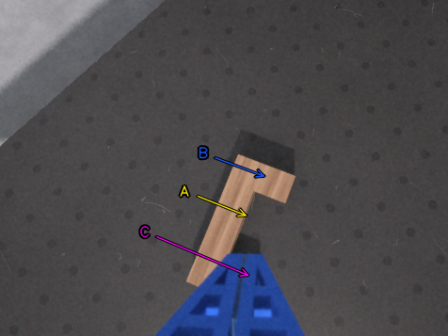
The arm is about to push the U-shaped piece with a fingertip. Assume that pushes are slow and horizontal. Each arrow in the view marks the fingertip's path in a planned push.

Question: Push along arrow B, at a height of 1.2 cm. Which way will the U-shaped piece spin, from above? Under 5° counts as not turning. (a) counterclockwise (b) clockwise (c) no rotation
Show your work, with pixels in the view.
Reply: The push goes from (215, 157) to (263, 176).
In the view, it goes mostly right.
The center of mass is at (238, 223).
The push's line passes above the center of mass.
Pushing right, above the center of mass, turns it clockwise.
Answer: b
